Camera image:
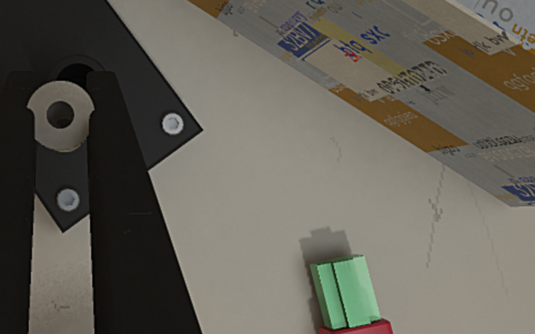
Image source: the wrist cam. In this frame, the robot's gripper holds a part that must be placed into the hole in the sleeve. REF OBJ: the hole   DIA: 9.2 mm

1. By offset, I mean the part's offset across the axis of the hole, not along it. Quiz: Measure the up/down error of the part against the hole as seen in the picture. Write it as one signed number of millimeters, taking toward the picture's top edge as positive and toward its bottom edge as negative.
-9.9 mm
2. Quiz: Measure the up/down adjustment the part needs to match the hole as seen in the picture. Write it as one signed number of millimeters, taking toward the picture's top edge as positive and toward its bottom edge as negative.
+9.9 mm
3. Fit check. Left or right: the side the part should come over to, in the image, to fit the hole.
Right
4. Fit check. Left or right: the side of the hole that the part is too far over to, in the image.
Left
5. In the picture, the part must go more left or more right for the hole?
More right
